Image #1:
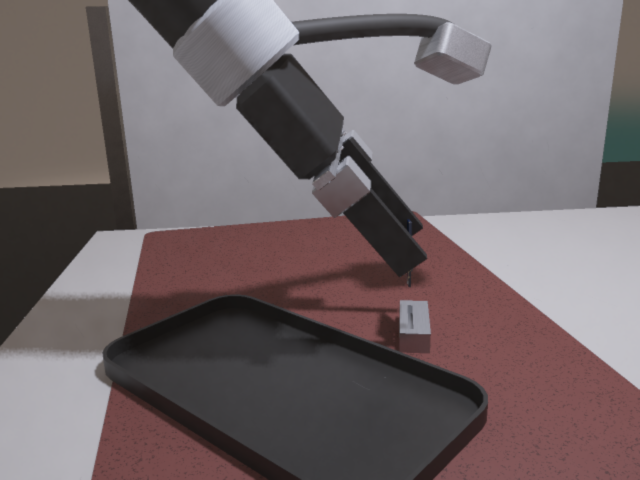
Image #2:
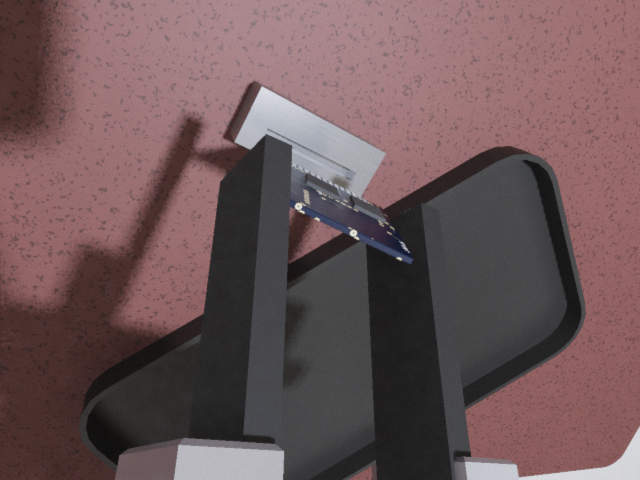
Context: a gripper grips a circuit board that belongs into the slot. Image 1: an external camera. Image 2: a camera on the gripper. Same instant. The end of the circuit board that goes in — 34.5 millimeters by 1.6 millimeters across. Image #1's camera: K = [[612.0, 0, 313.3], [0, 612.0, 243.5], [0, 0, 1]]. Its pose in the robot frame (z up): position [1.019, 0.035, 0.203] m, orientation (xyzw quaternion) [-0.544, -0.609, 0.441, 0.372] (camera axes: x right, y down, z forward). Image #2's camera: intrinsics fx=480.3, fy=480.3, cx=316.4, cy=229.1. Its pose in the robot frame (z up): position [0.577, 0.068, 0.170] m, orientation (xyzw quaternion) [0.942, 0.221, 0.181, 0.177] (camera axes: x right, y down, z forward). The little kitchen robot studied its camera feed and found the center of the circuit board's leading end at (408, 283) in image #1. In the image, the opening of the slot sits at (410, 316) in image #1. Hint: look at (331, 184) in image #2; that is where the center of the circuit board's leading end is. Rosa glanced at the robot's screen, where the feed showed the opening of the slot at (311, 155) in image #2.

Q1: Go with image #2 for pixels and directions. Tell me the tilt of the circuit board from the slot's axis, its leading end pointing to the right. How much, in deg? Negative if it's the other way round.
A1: +12.5

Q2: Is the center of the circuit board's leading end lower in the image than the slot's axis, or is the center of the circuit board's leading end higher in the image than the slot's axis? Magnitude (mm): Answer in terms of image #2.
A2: Lower, 2 mm

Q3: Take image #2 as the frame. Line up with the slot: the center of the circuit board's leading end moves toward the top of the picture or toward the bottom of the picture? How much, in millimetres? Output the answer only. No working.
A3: Up, 2 mm

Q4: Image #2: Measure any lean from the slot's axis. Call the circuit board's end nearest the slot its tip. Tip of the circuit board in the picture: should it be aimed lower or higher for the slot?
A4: higher
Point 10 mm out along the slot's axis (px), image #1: (410, 303)
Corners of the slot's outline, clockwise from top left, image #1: (407, 305), (412, 305), (413, 328), (408, 328)
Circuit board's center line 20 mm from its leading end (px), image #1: (408, 253)
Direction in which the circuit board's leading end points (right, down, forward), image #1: [0.00, 1.00, 0.10]
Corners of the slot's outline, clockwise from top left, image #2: (267, 128), (356, 172), (351, 180), (263, 137)
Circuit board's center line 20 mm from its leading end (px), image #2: (336, 202)
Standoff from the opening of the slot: 25 mm
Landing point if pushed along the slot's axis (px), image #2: (310, 160)
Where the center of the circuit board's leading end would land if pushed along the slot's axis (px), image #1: (407, 316)

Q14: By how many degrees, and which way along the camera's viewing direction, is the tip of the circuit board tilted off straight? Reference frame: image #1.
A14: 14.1° toward the camera

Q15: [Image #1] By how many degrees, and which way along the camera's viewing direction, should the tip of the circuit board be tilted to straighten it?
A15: 14.1° away from the camera
